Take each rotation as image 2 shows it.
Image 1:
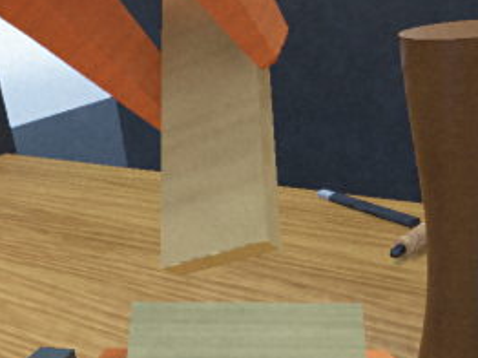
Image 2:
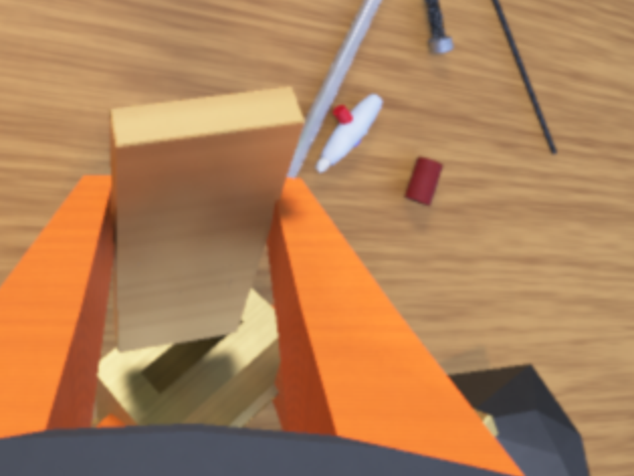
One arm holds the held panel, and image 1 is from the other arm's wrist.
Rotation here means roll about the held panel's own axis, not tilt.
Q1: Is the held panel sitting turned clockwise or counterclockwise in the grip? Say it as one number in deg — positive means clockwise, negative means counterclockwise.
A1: -12
